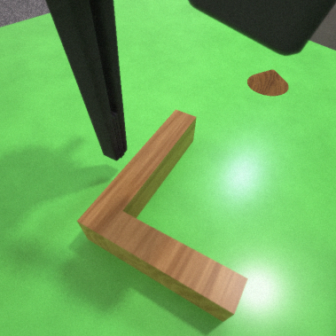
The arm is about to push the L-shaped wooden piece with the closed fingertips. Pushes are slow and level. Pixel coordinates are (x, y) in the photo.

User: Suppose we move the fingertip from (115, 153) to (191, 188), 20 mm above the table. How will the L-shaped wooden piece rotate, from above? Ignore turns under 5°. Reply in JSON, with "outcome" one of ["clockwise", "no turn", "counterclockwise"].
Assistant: {"outcome": "clockwise"}
